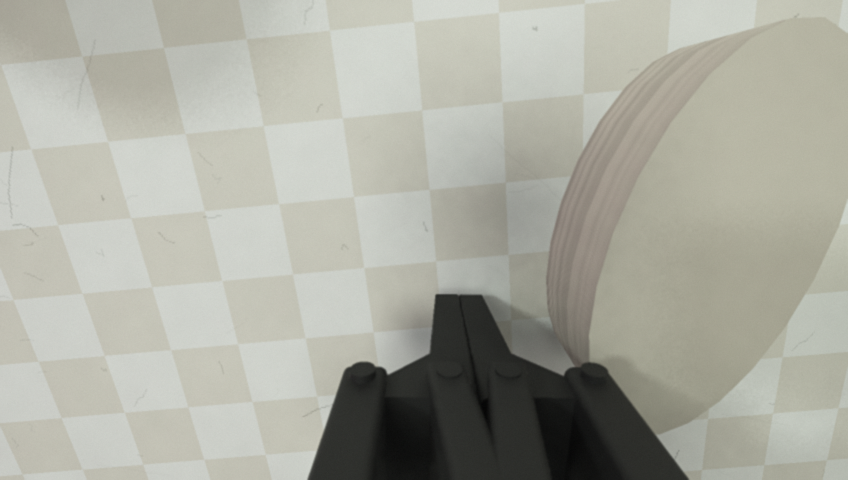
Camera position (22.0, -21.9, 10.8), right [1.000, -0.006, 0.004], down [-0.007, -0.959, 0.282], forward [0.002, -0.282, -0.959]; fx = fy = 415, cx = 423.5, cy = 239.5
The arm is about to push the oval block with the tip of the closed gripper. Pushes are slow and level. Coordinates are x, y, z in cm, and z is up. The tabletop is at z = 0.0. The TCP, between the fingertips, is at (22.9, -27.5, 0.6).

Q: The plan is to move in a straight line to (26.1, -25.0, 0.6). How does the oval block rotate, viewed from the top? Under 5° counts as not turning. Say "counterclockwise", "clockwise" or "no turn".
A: no turn

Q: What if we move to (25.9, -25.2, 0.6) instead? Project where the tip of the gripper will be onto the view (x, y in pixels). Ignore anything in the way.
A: (574, 249)

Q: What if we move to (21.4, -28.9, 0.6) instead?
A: (406, 373)

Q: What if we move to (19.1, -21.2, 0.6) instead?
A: (297, 84)
